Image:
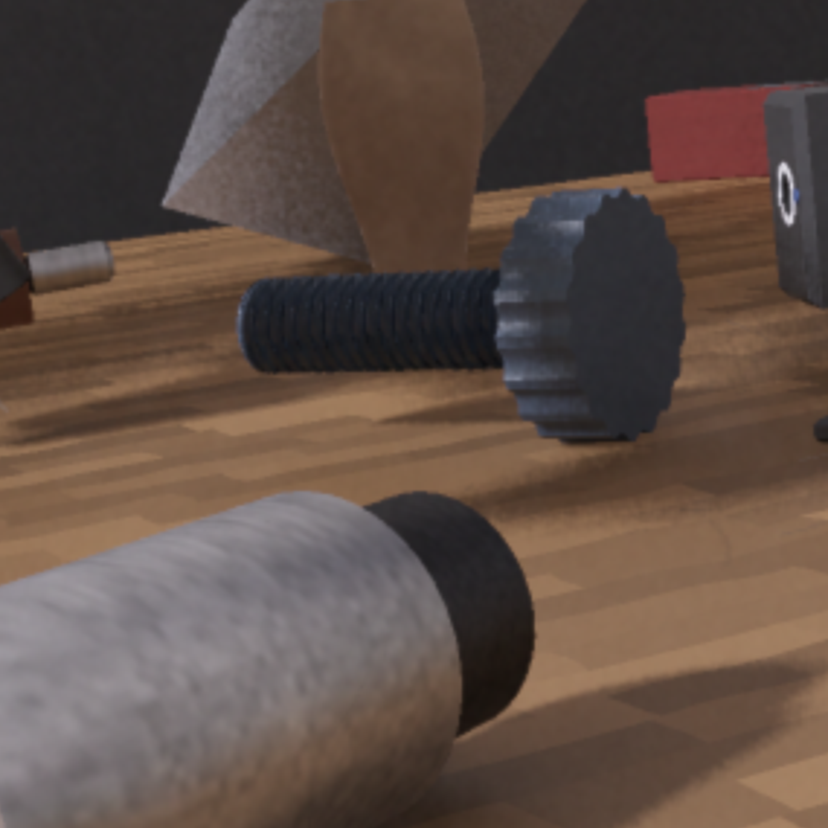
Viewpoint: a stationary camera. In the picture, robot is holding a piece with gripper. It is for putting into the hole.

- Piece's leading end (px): (112, 260)
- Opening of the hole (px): (786, 194)
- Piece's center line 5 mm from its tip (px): (72, 267)
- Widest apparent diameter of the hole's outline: 45 px
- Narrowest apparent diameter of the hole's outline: 11 px
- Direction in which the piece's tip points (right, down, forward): [0.91, -0.17, 0.38]
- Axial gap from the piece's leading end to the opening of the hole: 88 mm
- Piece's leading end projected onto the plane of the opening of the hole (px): (766, 189)
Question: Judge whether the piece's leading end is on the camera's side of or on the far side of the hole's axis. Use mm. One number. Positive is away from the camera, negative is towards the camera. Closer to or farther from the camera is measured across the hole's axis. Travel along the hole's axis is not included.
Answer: +11
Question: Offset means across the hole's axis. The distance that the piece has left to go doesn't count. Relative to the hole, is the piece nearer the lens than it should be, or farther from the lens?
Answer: Farther
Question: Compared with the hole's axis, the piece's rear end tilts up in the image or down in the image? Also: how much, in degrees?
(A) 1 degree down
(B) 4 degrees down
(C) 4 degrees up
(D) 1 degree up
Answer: B
